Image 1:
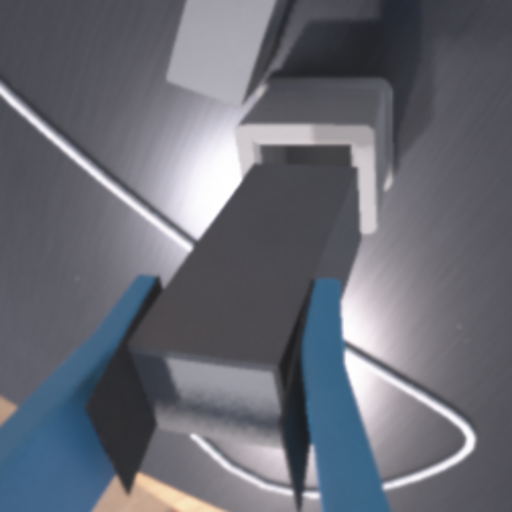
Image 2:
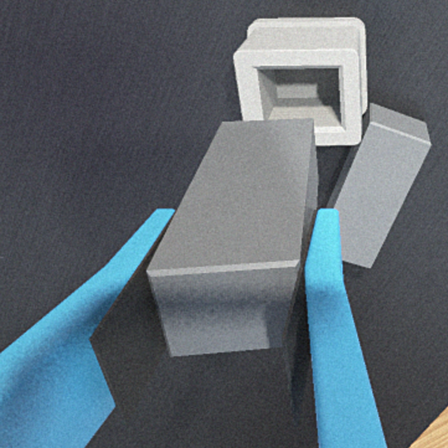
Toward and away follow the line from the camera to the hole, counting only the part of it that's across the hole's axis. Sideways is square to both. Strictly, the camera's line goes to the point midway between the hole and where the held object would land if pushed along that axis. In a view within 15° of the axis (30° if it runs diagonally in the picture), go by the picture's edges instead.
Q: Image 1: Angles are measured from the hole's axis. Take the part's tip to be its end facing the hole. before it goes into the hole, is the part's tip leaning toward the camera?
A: yes
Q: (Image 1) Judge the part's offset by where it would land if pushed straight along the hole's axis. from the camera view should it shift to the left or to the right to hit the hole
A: to the left
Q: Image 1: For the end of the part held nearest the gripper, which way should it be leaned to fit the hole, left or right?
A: right
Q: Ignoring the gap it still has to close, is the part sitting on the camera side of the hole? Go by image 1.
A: Yes
